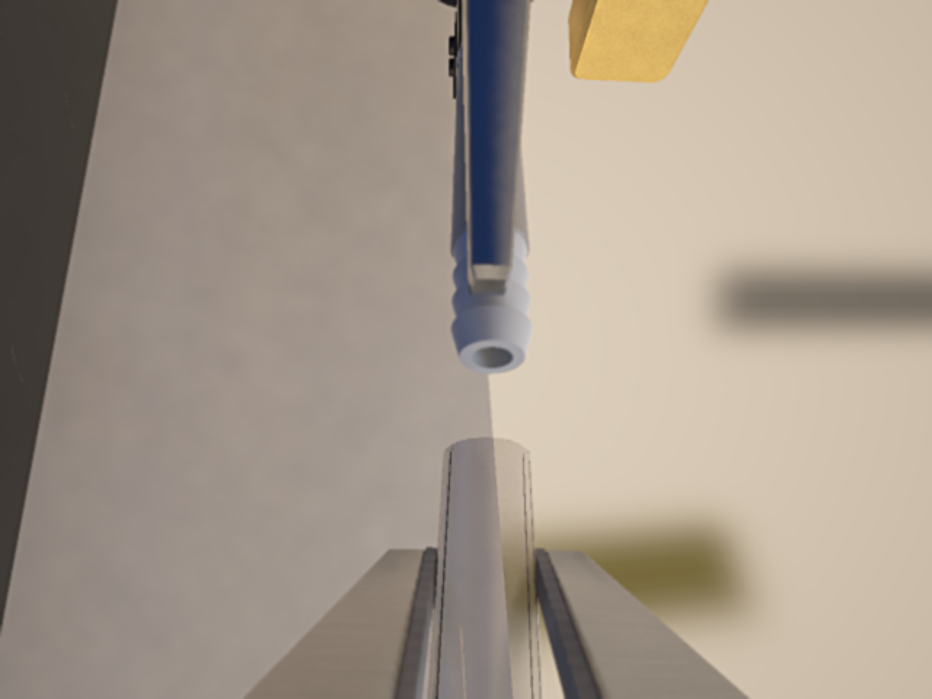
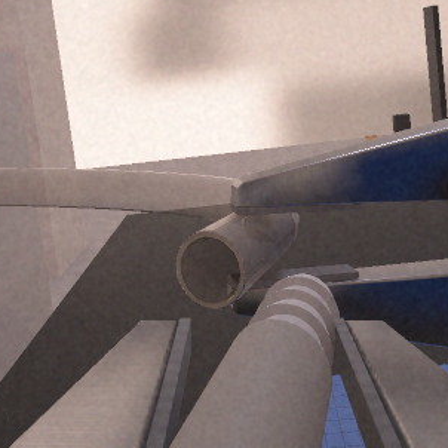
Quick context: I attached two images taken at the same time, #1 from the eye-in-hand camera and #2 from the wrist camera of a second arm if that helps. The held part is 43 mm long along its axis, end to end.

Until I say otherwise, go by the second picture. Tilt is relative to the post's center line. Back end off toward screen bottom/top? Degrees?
Toward screen bottom, 2°

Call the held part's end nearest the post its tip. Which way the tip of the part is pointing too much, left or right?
It points too much to the left.

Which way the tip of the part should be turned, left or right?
It should be turned to the right.

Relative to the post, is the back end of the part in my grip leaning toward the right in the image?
Yes

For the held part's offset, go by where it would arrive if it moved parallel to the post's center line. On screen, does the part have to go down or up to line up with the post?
Down

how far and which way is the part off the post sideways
24.0 mm left

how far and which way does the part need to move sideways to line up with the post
24.0 mm right
